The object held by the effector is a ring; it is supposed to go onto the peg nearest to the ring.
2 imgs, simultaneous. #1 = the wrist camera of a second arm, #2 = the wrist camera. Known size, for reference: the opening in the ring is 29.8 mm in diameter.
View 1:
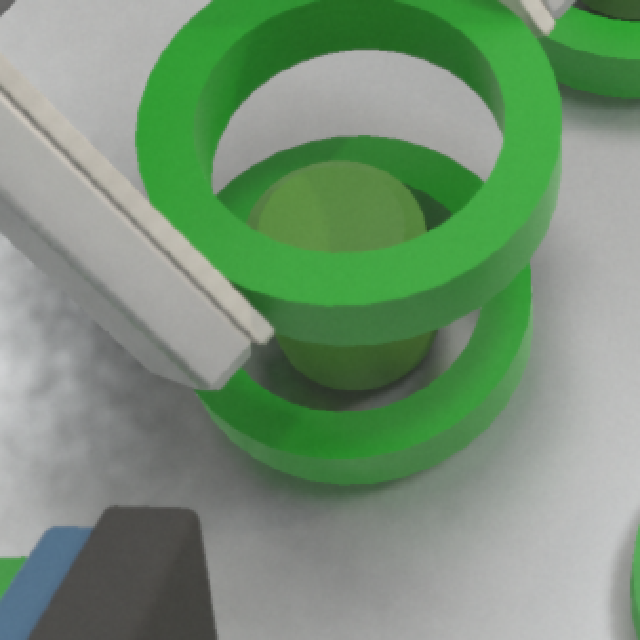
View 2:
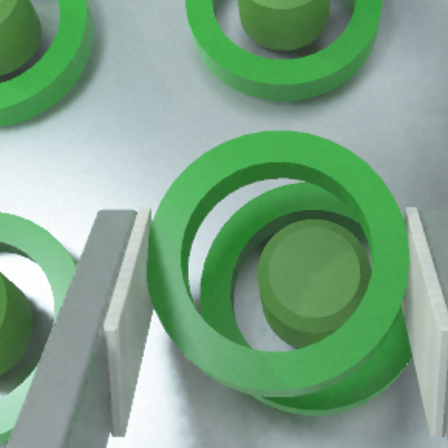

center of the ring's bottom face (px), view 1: (360, 168)
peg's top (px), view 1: (331, 229)
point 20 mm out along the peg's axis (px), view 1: (294, 113)
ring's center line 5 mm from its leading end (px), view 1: (354, 138)
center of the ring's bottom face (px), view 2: (279, 265)
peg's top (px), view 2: (314, 271)
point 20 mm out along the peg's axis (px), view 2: (315, 237)
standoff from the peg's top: 4 mm
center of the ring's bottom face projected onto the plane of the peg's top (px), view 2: (280, 272)
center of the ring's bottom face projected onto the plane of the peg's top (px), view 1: (366, 191)

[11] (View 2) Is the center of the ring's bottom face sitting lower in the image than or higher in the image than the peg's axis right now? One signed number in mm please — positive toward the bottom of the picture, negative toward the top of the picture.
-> 0

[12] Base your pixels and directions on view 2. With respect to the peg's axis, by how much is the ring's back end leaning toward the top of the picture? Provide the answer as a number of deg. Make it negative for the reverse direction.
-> 0

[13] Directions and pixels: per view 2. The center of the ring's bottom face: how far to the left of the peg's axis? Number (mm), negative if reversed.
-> +6

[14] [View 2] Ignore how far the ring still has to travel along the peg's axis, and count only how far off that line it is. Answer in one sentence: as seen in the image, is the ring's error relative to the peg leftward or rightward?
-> Its error is leftward.

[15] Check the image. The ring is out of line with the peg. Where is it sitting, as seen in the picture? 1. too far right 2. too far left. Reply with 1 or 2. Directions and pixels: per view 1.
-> 1

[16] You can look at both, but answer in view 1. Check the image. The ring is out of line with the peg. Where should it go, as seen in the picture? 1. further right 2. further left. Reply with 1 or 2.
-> 2
